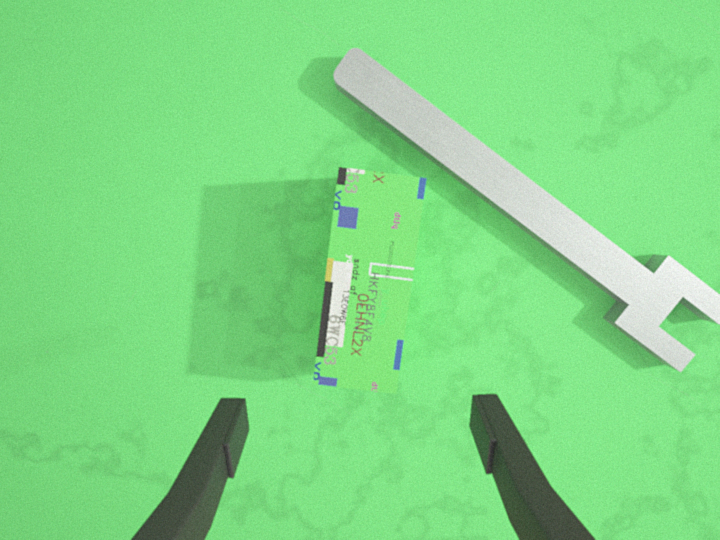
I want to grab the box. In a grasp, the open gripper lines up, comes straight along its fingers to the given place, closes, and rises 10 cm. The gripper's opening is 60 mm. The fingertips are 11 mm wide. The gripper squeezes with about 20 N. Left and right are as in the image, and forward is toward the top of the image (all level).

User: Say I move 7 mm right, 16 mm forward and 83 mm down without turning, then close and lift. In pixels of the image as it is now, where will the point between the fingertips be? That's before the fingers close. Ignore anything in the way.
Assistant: (372, 300)

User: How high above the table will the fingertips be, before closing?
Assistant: 51 mm

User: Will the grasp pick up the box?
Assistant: No.
